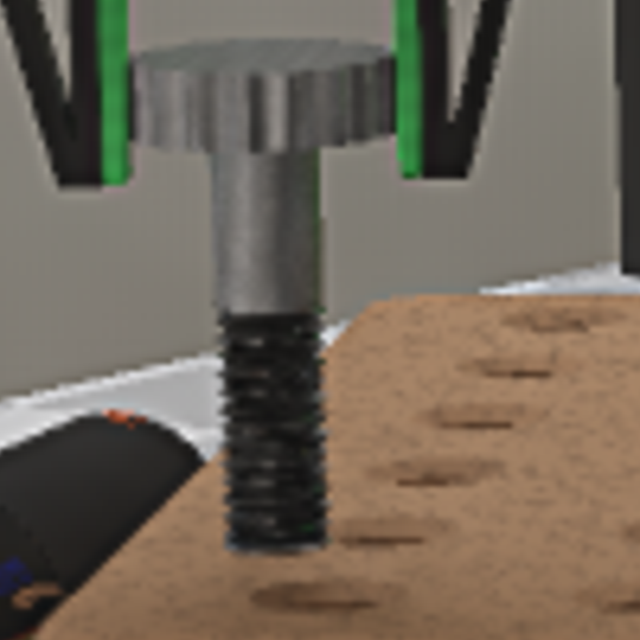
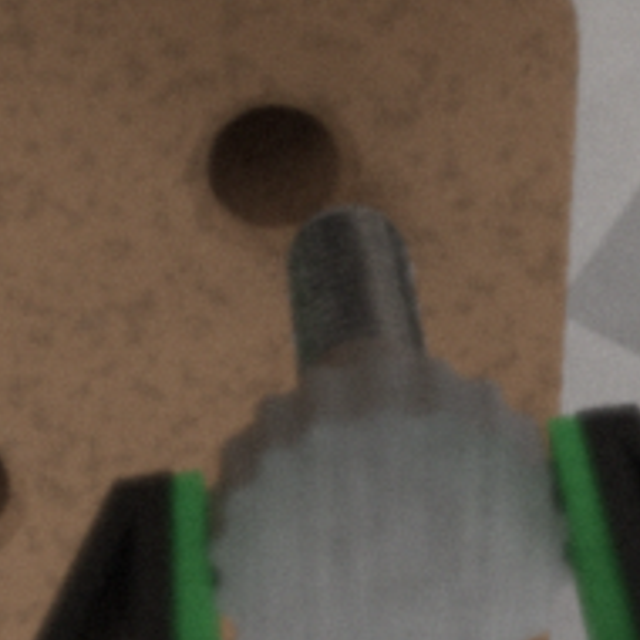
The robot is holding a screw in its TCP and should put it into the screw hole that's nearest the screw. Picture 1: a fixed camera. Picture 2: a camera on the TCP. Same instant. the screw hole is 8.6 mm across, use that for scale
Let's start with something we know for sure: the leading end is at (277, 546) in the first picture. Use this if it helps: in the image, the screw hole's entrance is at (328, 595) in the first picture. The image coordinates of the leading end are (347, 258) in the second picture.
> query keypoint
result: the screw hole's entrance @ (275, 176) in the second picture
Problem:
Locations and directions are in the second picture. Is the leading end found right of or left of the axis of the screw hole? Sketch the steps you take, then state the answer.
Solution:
Leading end at (347, 258), screw hole at (275, 176)
Gap along the axis ≈ 2.6 mm
Pushed straight in, it lands at (344, 239)
Its miss has a component of 61.2 px right
Scale that way ≈ 15.64 px/mm
Offset = 61.2 / 15.64 = 3.9 mm
Final answer: Right
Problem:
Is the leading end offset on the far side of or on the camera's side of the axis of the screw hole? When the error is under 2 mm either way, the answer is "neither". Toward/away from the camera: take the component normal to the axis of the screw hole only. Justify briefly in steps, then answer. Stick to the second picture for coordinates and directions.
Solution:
The second picture: leading end at (347, 258), screw hole at (275, 176)
The first picture: leading end at (277, 546), screw hole at (328, 595)
Let g be the gap along the axis, d the offset away from the second picture's camera, and s the offset to the right in the second picture
s ≈ 3.9 mm
In the second picture it looks 5.6 mm out along the axis: 0.43 g + 0.9 d - 0.03 s = 5.6
In the first picture it looks 3.6 mm out along the axis: 0.98 g + 0.2 d + 0.02 s = 3.6
Solving: g = 2.5 mm, d = 5.1 mm
Final answer: Far side
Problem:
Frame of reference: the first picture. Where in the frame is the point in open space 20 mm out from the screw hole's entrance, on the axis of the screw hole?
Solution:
(319, 314)
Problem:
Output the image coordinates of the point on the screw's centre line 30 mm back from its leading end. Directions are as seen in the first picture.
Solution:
(263, 127)
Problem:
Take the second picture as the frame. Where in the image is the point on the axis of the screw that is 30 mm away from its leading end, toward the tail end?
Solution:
(383, 512)
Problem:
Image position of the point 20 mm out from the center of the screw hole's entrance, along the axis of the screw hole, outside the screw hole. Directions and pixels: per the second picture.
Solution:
(290, 327)
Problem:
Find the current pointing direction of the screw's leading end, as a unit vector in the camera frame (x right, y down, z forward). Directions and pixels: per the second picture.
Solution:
[-0.05, -0.58, 0.81]
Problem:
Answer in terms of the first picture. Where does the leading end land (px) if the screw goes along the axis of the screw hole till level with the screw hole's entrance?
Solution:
(278, 582)
